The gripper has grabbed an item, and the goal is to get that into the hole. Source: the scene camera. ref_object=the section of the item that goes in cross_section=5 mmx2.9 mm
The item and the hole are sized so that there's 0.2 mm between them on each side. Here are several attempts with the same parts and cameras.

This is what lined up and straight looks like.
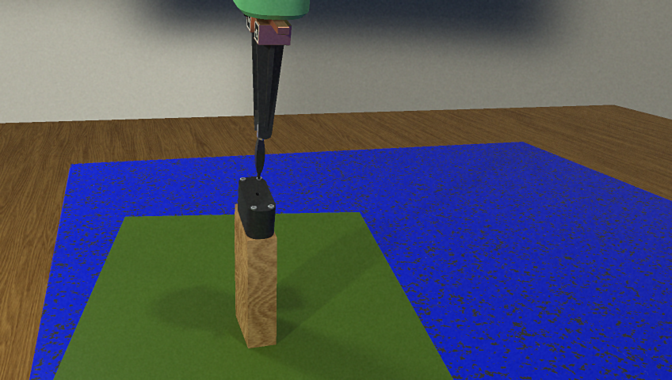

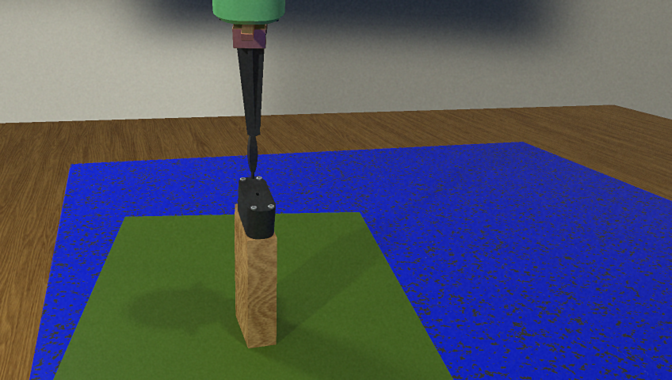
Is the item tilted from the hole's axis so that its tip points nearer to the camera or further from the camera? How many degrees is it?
nearer, 12°

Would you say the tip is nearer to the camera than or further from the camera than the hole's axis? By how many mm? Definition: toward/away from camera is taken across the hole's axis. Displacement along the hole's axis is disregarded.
further, 5 mm

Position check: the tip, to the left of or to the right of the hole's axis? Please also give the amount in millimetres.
left, 6 mm

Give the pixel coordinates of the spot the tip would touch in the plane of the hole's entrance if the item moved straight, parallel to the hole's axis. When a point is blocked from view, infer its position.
(252, 190)

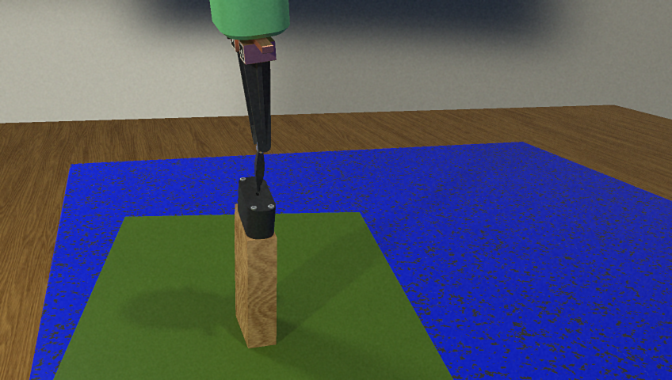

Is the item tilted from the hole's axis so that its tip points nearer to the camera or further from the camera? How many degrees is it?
nearer, 1°

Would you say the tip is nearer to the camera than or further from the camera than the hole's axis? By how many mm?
further, 4 mm

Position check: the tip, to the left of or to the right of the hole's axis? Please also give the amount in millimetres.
0 mm

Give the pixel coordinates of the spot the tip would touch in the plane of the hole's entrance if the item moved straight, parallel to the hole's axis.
(258, 191)
